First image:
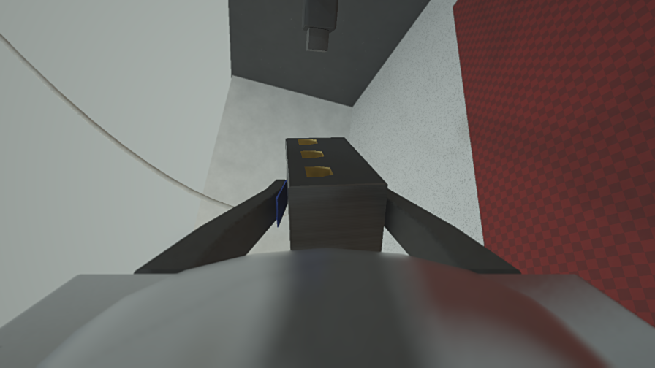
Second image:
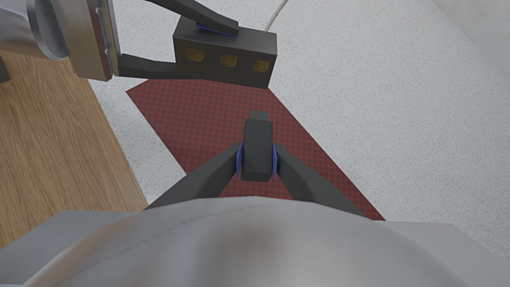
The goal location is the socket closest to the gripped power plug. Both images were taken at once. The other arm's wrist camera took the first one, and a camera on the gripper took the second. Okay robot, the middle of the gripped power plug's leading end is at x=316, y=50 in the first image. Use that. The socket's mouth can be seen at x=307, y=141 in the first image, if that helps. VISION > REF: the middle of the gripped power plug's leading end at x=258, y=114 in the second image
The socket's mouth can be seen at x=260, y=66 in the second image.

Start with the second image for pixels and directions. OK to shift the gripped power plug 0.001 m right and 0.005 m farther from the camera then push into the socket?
No. That move goes the wrong way. Tilt the gripped power plug's back end 4 deg closer to the camera, pivoting on its tip. Move the gripped power plug 0.001 m right and 0.005 m closer to the camera. Then slide it straight in.
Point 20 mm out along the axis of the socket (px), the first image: x=307, y=107
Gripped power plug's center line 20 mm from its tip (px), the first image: x=319, y=8
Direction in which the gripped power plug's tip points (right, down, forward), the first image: [-0.08, 0.94, 0.34]
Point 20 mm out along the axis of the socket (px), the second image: x=260, y=82
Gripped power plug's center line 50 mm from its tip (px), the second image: x=256, y=176
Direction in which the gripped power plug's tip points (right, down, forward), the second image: [0.03, -0.86, 0.50]
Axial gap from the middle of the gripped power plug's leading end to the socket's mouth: 0.050 m
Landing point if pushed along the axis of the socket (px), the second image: x=259, y=71
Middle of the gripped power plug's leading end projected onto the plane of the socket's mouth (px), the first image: x=316, y=141
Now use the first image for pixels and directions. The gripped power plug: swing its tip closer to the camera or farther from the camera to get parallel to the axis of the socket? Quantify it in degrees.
Farther, 1 deg
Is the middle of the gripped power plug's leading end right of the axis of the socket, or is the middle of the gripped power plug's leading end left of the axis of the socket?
Right
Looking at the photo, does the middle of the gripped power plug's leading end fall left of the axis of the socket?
No
